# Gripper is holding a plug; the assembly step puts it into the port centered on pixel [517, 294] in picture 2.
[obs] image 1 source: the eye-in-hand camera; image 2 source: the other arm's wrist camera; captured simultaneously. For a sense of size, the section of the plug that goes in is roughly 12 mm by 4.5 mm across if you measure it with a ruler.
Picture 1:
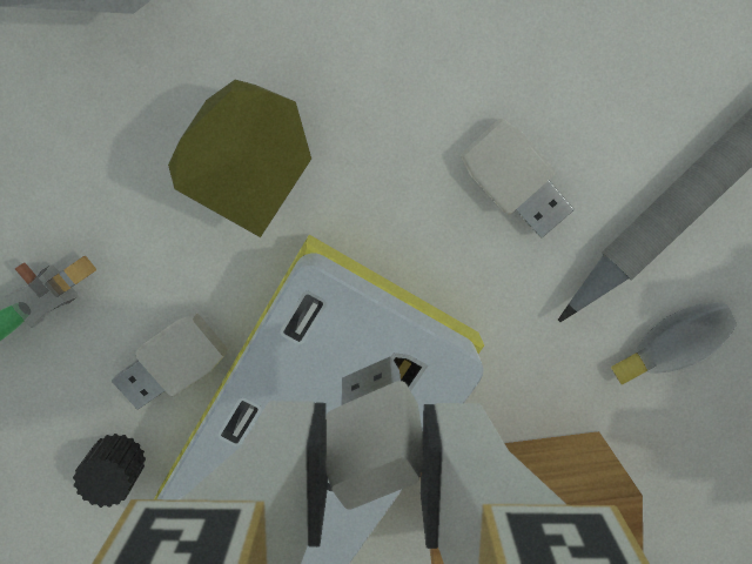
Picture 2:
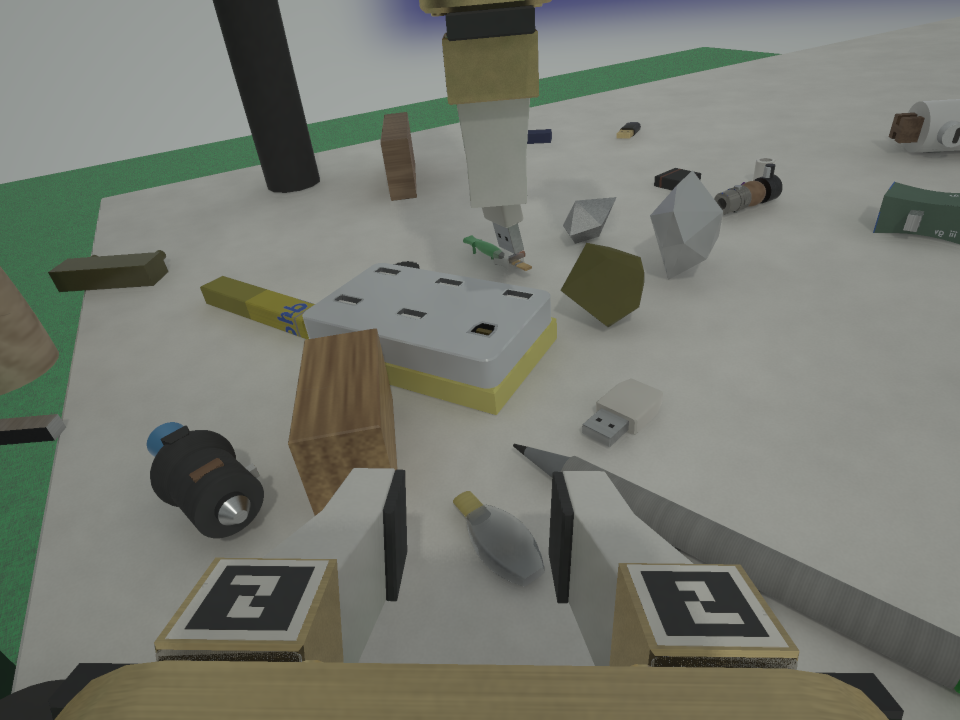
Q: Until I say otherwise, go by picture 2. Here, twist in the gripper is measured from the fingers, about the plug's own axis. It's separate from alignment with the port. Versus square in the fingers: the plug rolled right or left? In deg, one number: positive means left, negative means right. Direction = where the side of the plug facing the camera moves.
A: -28
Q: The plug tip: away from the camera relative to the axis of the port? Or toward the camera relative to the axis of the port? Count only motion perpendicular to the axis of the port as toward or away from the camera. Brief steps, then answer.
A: Picture 2: tip at (511,248), port at (517,294)
Picture 1: tip at (370,374), port at (303,318)
Let g be the gap along the axis, d the offset away from picture 2's camera, and s the offset to the right in picture 2
s ≈ -1.2 mm
In picture 2 it looks 17.8 mm out along the axis: 0.88 g + 0.47 d = 17.8
In picture 1 it looks 17.1 mm across the axis (right is positive): -0.98 d - 0.21 s = 17.1
Solving: g = 29.4 mm, d = -17.2 mm
So: Toward
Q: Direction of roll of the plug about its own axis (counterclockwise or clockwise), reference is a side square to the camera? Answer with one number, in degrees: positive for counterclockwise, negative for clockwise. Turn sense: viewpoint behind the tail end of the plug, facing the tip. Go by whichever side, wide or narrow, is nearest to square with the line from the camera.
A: 26
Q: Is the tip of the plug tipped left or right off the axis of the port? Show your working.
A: Tip at (511,248)
10 mm back along its center line: (505,224)
If it were straight, that would be at (509,223)
The difference has a component of 4.6 px left
At about 2.69 px/mm, that's 4.6 / 2.69 = 1.7 mm
Its tail end leans asin(1.7 / 10) = 10° that way, so its tip points right
So: Right
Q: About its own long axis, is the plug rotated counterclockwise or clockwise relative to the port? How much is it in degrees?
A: Clockwise, 31 deg
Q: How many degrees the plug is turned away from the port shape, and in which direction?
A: 31° clockwise
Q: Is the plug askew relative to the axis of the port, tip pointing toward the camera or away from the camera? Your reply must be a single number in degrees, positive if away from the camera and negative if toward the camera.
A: 1
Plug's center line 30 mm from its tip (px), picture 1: (374,473)
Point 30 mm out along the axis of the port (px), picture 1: (291,366)
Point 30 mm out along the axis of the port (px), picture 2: (513,229)
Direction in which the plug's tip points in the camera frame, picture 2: [0.26, 0.78, 0.56]
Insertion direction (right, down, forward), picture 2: [0.09, 0.82, 0.56]
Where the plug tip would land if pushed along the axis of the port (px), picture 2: (516,314)
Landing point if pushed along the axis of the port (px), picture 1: (369,325)
